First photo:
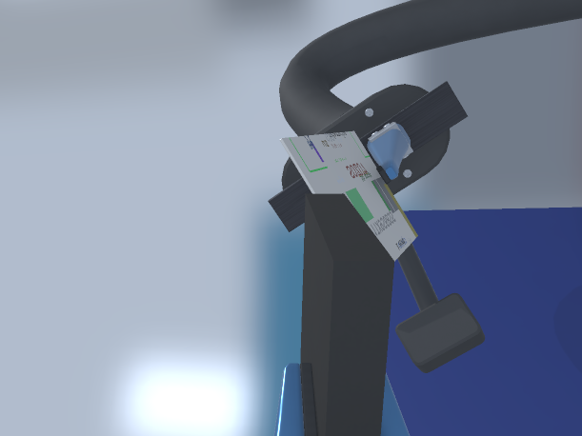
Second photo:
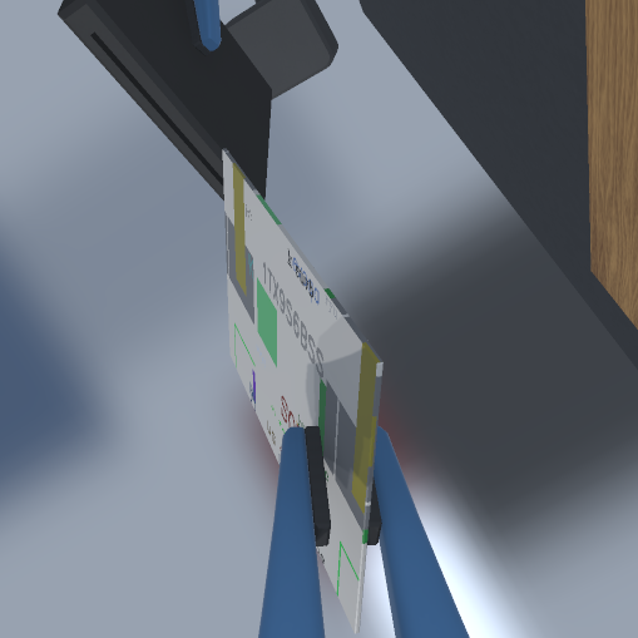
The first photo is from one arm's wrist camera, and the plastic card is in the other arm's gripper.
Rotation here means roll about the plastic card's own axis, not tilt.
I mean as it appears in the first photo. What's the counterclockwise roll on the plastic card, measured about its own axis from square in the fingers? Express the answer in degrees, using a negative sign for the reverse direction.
-1.1
